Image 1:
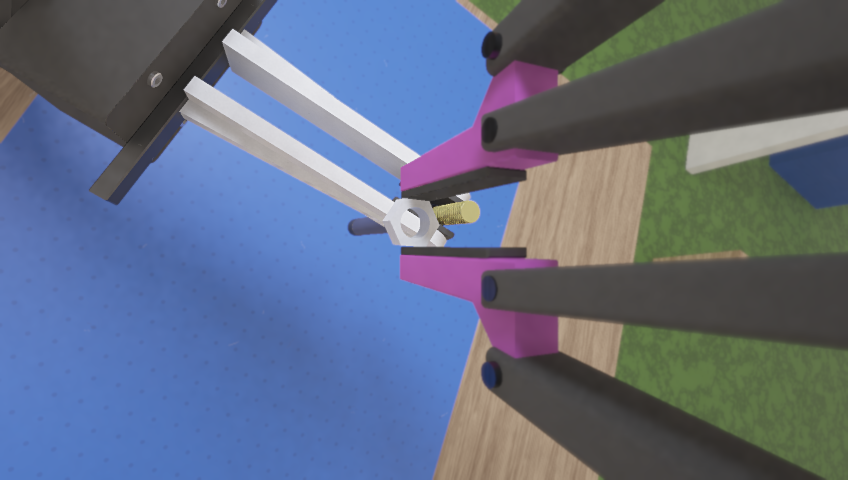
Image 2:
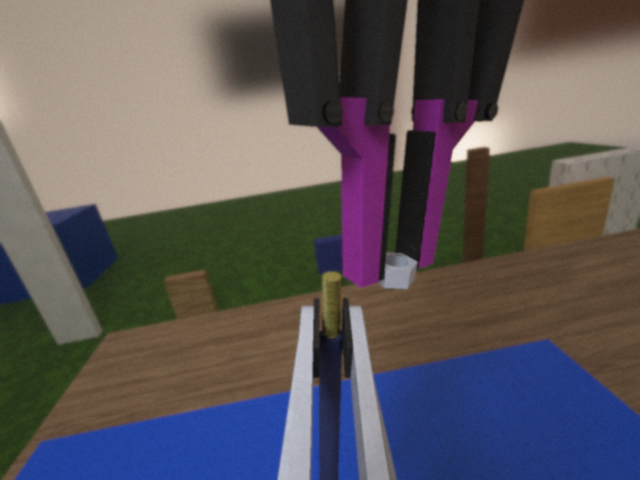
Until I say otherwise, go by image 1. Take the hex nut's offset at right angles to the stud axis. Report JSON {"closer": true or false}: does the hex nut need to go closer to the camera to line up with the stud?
{"closer": false}
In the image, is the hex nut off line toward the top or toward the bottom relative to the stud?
Toward the bottom
